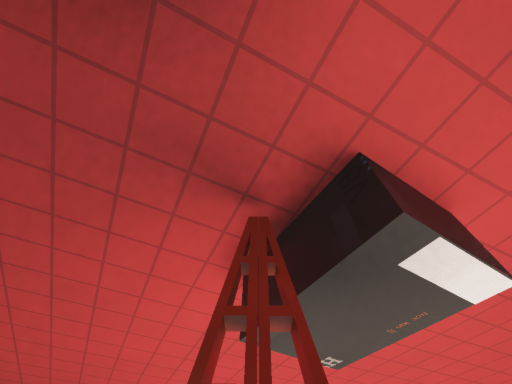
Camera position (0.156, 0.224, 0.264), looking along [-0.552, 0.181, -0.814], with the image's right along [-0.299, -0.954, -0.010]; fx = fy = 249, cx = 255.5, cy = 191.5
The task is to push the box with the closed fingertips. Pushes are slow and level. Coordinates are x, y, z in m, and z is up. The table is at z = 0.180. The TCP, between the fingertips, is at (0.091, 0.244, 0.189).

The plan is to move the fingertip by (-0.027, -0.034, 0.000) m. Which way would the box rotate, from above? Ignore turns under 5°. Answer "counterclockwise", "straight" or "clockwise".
clockwise
